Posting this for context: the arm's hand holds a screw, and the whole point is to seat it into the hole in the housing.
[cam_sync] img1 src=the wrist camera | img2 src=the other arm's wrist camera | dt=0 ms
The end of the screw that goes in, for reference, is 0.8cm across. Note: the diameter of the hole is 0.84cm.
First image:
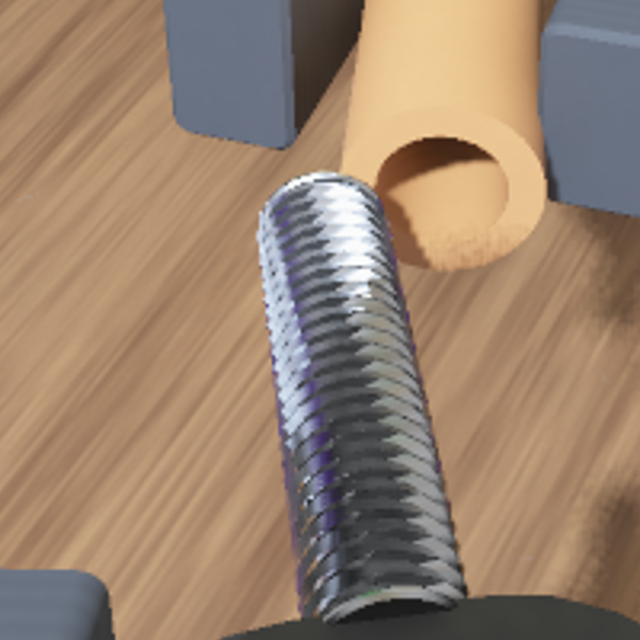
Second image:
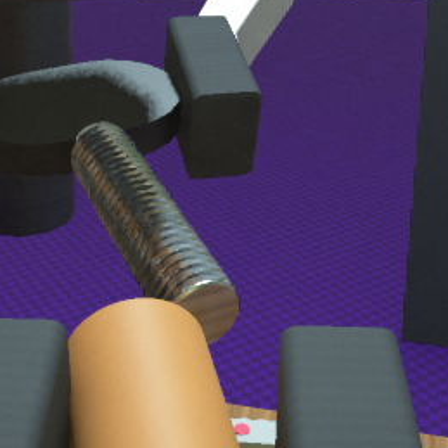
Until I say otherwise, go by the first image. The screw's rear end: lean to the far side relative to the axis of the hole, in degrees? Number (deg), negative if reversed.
-3

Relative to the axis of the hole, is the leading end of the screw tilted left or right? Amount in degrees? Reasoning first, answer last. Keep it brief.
Leading end at (321, 221)
20 mm back along its center line: (360, 459)
If it were straight, that would be at (282, 469)
The difference has a component of 76.4 px right
At about 19.73 px/mm, that's 76.4 / 19.73 = 3.9 mm
Its rear end leans asin(3.9 / 20) = 11° that way, so its leading end points left
Answer: Left, 11°

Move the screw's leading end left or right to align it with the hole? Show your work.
Leading end at (321, 221), hole at (442, 190)
Gap along the axis ≈ 3.6 mm
Pushed straight in, it lands at (327, 184)
Its miss has a component of 114.6 px left
Scale that way ≈ 16.0 px/mm
Offset = 114.6 / 16.0 = 7.2 mm
Answer: Right
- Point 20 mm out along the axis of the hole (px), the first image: (427, 425)
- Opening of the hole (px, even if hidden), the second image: (134, 357)
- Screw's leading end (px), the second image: (204, 316)
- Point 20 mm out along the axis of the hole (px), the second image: (106, 227)
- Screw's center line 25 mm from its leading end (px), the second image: (117, 178)
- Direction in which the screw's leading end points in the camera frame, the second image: [0.40, 0.38, -0.83]
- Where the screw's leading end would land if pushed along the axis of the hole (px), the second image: (213, 343)

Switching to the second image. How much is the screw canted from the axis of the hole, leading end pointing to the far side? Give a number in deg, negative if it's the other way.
+4

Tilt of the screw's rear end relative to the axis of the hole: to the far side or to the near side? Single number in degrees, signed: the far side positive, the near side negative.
-4
